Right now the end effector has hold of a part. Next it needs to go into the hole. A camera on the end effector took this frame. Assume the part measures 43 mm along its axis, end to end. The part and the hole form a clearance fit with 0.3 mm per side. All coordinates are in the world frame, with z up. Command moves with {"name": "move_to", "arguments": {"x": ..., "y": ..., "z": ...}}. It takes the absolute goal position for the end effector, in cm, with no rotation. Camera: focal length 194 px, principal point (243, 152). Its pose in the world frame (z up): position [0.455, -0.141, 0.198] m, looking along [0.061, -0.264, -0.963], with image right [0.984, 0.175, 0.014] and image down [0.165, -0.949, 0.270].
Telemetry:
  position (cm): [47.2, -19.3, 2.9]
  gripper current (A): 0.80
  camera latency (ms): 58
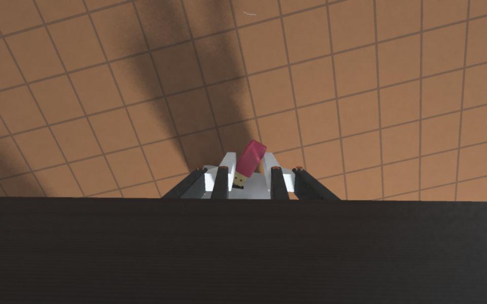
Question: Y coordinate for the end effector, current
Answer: -19.3
